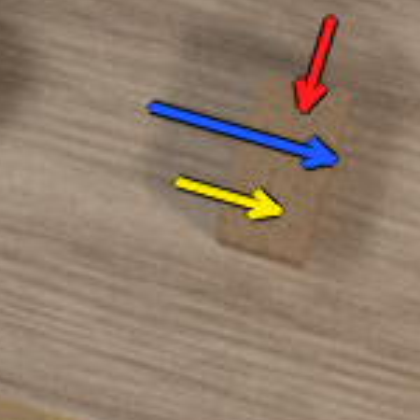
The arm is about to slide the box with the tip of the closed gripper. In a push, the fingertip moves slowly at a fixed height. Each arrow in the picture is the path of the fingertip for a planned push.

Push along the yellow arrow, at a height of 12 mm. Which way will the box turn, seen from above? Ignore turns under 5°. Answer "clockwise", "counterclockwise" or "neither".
counterclockwise
